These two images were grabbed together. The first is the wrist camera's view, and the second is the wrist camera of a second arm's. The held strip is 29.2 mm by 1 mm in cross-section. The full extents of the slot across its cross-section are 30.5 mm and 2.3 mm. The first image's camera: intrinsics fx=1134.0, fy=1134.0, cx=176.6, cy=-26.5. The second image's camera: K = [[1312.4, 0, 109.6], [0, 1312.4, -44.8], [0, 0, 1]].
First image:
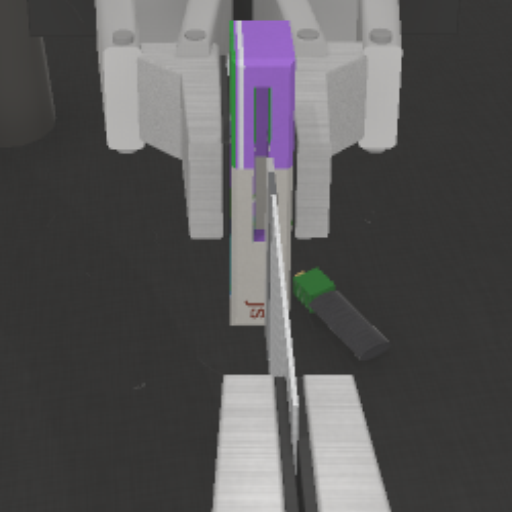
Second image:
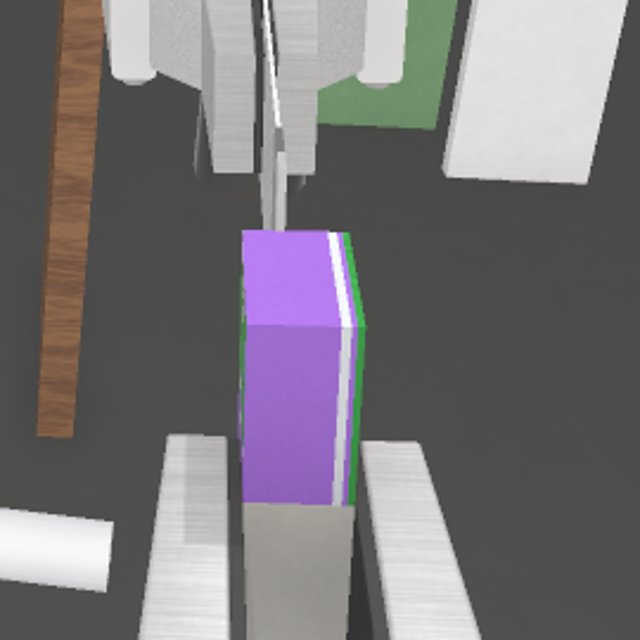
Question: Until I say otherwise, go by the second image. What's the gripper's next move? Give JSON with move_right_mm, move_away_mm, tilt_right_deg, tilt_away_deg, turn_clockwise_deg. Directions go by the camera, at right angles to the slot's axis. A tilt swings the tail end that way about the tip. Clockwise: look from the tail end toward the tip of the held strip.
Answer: {"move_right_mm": 0.0, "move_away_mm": 0.0, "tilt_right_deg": 0, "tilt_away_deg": 0, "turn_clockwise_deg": 0}
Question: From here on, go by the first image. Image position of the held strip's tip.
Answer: (268, 239)
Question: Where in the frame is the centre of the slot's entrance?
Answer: (261, 167)
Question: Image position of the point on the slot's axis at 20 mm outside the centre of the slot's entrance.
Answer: (268, 237)
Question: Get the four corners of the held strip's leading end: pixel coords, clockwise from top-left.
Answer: (266, 159), (273, 158), (270, 314), (264, 314)
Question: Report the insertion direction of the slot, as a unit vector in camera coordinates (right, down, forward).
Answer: [0.02, -0.38, 0.93]
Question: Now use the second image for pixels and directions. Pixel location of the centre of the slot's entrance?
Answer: (289, 388)
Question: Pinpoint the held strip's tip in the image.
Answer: (279, 274)
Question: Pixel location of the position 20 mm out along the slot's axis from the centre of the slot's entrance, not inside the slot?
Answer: (279, 277)
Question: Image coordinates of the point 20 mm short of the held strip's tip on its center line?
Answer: (271, 186)
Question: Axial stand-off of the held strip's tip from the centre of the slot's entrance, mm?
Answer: 20.6 mm
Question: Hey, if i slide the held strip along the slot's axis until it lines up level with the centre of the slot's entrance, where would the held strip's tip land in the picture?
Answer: (289, 388)
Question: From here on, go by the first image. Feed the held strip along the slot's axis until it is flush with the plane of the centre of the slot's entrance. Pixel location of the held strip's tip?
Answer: (261, 167)
